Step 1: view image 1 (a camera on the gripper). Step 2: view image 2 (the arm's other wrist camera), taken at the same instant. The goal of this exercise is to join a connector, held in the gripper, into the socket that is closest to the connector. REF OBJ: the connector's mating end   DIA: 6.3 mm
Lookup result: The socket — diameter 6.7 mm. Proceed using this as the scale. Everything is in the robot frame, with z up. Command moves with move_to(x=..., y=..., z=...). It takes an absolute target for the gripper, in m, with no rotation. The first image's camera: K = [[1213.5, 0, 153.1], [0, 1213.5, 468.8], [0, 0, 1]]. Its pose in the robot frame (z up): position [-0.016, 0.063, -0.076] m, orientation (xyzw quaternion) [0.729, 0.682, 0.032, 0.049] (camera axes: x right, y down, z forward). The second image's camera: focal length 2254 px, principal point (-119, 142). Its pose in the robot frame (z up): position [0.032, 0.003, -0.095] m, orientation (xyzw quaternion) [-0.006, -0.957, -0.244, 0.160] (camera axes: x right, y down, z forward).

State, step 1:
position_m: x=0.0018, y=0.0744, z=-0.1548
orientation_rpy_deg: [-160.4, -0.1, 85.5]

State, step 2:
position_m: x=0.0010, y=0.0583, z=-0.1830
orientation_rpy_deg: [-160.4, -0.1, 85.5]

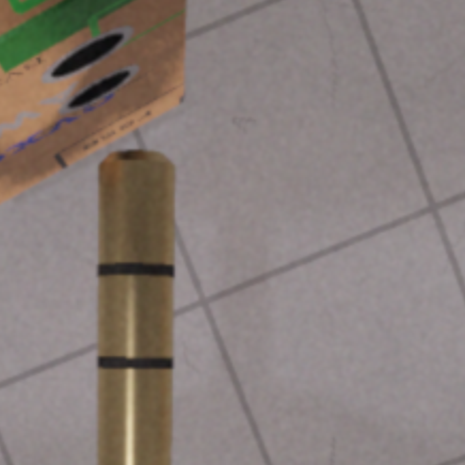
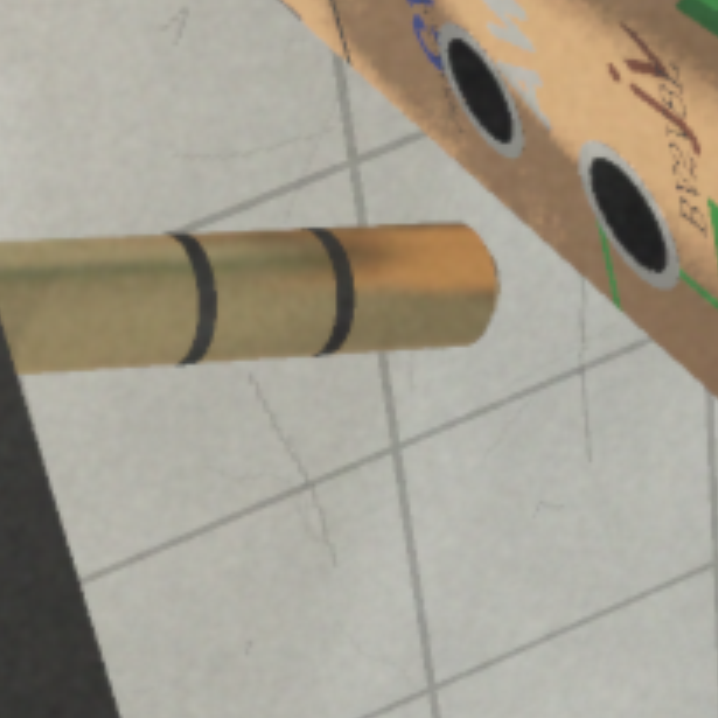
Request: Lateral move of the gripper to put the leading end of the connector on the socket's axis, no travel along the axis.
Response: move_to(x=0.0009, y=0.0584, z=-0.1824)

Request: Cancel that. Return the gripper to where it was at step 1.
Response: move_to(x=0.0018, y=0.0744, z=-0.1548)
